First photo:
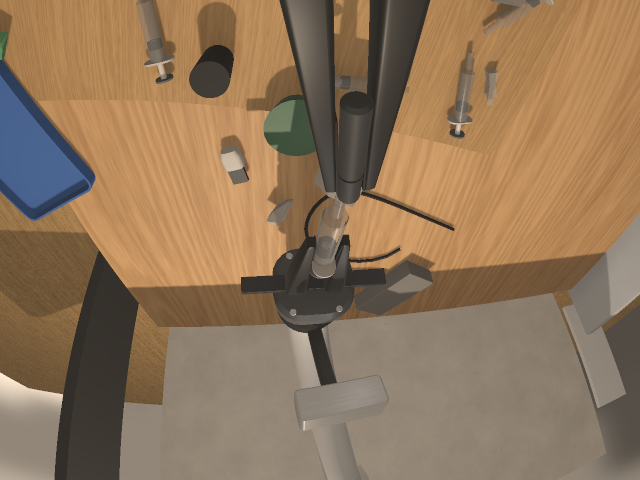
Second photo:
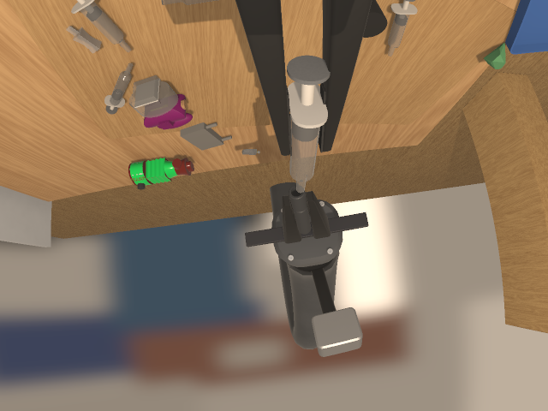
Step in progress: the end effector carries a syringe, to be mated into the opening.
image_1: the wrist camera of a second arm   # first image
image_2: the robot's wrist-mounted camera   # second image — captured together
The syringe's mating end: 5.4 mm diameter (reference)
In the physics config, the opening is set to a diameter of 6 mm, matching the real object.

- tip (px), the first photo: (342, 194)
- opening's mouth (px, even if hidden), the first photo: (348, 194)
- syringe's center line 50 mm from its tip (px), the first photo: (325, 247)
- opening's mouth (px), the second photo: (296, 191)
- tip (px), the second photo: (300, 189)
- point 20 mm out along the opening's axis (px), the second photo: (291, 170)
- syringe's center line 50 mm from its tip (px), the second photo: (305, 126)
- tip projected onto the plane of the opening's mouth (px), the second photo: (300, 190)
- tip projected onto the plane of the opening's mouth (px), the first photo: (342, 193)
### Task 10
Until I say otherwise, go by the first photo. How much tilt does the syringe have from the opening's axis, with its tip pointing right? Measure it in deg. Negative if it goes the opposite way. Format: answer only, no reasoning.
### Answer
7.1
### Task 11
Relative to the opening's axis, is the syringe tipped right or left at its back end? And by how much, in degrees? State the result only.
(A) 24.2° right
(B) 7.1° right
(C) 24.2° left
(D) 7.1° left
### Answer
D
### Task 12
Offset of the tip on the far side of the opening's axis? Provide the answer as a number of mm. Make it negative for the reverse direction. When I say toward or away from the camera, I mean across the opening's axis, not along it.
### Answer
0.1
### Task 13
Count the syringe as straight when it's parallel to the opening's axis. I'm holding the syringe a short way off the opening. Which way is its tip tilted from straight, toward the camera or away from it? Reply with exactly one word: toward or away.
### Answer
away
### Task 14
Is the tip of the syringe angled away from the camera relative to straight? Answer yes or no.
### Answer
yes
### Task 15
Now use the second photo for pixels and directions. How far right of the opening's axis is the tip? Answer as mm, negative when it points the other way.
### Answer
2.3
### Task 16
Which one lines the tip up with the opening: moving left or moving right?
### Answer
left
